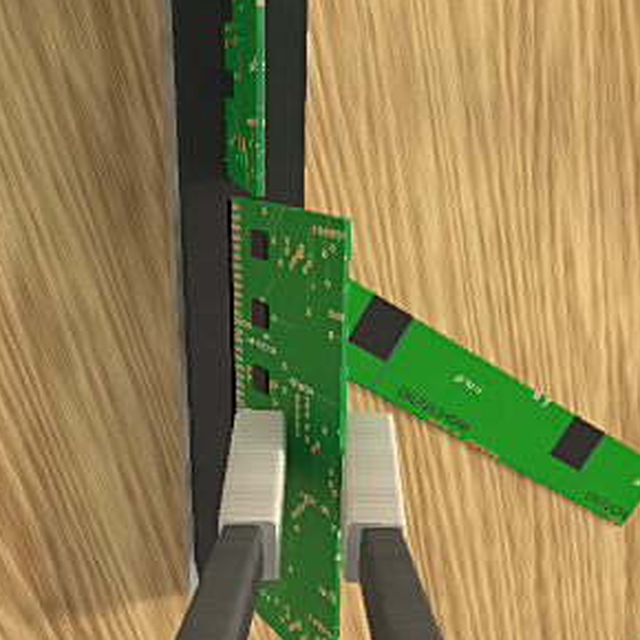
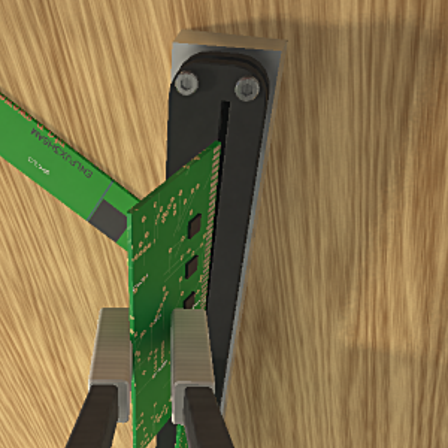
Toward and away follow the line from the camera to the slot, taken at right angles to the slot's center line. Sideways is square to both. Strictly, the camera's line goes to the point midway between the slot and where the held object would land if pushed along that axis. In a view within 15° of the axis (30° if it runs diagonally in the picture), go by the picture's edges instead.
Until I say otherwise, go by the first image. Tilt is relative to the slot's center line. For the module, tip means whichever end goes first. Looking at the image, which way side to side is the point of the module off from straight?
Left
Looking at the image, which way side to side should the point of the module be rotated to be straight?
Right
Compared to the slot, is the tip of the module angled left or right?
Left.
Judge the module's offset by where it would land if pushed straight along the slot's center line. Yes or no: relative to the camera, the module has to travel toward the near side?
No
